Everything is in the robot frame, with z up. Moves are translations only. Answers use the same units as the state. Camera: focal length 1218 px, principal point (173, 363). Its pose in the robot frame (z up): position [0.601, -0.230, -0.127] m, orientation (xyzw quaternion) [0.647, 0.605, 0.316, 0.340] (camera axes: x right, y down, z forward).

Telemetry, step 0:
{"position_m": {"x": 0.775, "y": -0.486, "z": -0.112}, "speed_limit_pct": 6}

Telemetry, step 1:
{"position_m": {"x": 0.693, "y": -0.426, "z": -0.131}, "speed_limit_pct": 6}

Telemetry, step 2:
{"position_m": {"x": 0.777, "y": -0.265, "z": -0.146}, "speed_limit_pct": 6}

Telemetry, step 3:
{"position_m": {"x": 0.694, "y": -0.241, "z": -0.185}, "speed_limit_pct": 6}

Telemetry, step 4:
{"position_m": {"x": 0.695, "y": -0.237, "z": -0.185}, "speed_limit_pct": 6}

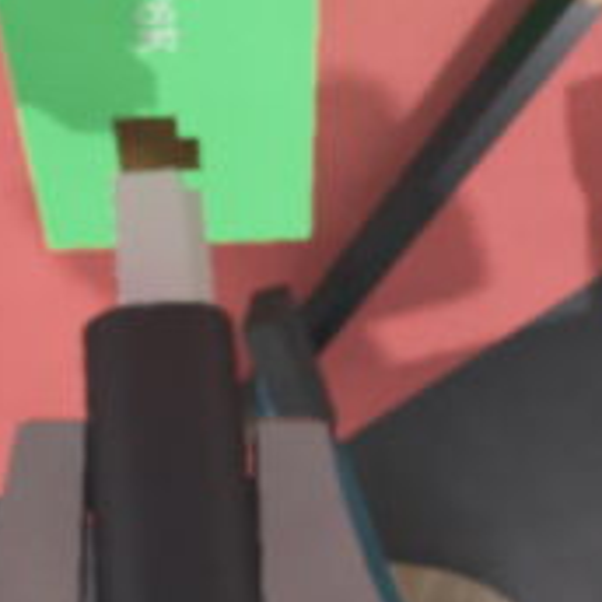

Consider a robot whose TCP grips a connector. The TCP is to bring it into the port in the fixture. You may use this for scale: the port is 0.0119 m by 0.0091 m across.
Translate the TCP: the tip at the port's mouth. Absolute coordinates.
{"x": 0.699, "y": -0.237, "z": -0.195}

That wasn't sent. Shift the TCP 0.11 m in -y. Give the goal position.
{"x": 0.695, "y": -0.347, "z": -0.185}

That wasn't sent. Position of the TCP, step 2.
{"x": 0.777, "y": -0.265, "z": -0.146}
